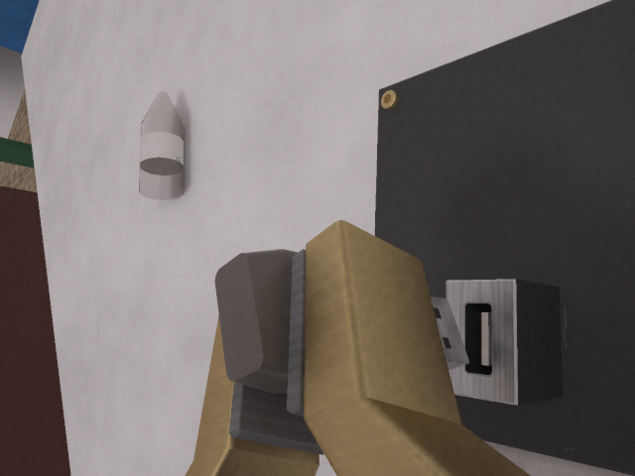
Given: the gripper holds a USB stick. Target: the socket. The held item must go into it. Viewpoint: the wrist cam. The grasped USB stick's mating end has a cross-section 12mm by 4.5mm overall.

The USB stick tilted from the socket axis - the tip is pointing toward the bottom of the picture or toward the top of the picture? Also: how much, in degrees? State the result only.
down, 2°
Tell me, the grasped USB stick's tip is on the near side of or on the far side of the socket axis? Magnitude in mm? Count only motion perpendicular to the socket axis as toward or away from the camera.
far side, 2 mm
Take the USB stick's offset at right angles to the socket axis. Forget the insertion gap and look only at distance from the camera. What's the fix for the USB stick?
Move it toward the camera.
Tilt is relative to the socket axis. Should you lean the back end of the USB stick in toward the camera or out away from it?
away
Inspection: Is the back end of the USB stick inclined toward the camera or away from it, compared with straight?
The back end is inclined 2° toward the camera.
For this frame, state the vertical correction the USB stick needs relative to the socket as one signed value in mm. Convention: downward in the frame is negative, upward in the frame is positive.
-1 mm
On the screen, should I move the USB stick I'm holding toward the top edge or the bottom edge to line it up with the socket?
bottom
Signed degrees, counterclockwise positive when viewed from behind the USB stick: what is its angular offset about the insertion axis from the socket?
+23
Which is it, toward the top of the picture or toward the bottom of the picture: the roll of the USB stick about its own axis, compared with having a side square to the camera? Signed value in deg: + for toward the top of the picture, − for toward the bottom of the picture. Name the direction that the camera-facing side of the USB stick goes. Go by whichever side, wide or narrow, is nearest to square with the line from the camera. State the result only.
24
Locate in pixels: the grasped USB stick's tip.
x=448, y=333
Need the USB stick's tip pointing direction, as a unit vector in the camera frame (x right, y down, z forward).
[0.71, 0.18, 0.69]
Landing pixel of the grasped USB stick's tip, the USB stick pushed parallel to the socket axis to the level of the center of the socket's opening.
x=466, y=334
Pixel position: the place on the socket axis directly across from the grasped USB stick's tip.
x=460, y=338
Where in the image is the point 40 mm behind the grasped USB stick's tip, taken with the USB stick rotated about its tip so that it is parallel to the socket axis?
x=274, y=331
